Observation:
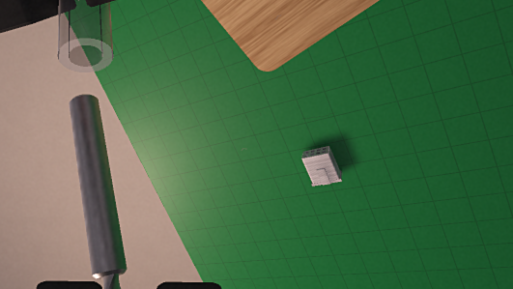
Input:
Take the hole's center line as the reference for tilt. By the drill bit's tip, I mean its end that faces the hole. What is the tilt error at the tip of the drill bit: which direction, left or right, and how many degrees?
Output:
Left, 7°
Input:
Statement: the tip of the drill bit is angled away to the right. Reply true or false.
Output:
false
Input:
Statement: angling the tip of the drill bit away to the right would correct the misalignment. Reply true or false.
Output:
true
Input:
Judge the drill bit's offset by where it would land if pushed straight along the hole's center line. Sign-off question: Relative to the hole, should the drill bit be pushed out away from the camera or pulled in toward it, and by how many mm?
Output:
In toward the camera, 3.1 mm
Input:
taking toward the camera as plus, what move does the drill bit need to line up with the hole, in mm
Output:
+3.1 mm
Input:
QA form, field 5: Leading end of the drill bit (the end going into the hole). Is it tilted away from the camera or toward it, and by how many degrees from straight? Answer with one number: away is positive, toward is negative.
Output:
-5°
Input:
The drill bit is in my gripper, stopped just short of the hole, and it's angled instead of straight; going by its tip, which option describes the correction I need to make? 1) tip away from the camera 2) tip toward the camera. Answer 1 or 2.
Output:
1
